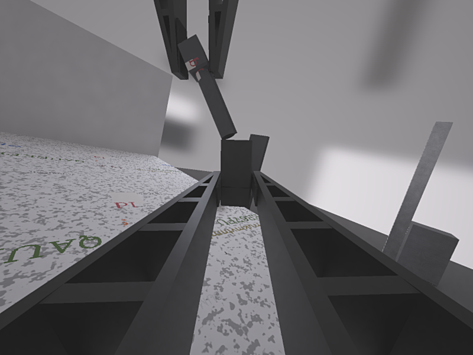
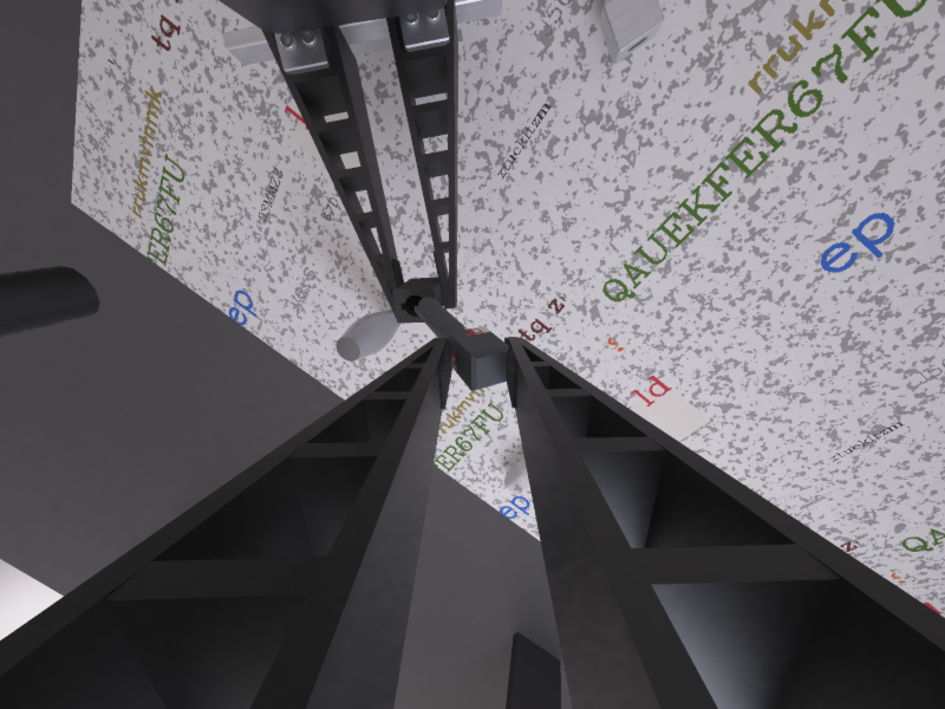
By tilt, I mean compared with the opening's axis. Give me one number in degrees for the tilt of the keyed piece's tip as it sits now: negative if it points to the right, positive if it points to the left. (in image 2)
+25°

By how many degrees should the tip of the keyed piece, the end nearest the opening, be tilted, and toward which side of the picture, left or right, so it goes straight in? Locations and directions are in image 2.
25° to the right

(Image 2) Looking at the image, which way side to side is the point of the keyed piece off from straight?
Left

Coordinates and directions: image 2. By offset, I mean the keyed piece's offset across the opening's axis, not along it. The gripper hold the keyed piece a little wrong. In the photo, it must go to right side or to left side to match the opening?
Left side

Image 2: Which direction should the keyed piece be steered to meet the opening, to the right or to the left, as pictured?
It should be steered to the left.

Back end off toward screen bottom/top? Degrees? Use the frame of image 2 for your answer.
Toward screen bottom, 7°

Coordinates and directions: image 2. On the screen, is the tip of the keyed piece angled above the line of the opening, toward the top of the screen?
Yes

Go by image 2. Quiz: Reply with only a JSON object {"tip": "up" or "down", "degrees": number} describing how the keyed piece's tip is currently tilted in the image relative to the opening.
{"tip": "up", "degrees": 7}
